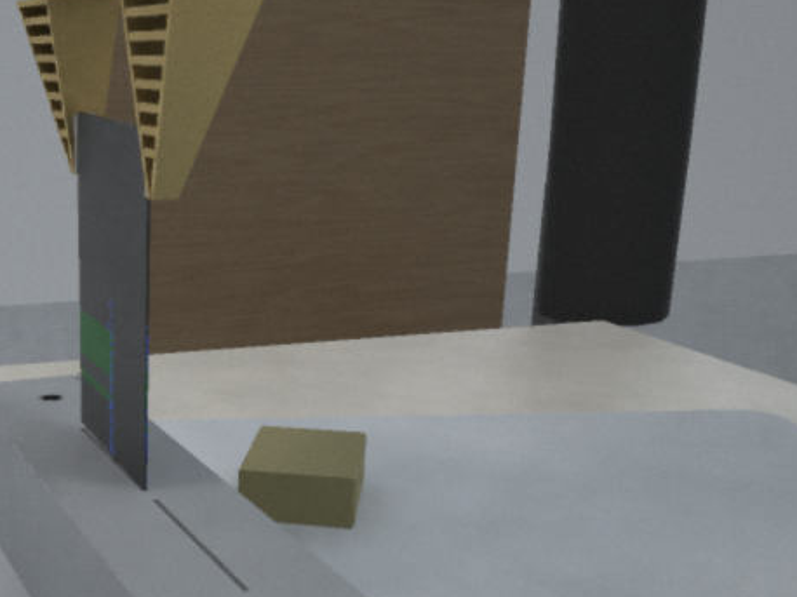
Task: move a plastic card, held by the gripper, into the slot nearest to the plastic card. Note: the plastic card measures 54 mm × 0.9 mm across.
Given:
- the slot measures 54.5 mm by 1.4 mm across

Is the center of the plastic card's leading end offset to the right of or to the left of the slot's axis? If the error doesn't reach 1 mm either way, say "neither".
neither

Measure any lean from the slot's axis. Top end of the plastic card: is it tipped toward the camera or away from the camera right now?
toward

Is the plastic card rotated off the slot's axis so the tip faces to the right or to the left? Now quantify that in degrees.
left, 1°

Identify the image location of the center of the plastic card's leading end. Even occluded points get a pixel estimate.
(111, 453)

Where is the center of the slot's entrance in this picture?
(111, 457)

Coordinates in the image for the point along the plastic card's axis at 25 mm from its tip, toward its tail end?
(111, 362)

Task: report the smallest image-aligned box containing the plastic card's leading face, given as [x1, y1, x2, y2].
[82, 423, 145, 488]

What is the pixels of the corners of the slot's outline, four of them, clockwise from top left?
(80, 429), (85, 428), (147, 489), (141, 490)

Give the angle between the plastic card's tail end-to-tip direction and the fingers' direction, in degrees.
2°

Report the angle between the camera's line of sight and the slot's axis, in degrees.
71°

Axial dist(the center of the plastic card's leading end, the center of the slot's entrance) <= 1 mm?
yes

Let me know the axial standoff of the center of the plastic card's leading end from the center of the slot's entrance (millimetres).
1.0 mm

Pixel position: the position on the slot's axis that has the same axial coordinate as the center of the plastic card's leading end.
(111, 453)

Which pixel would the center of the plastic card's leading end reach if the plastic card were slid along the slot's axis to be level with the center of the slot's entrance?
(111, 457)

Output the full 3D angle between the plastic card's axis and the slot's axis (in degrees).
2°
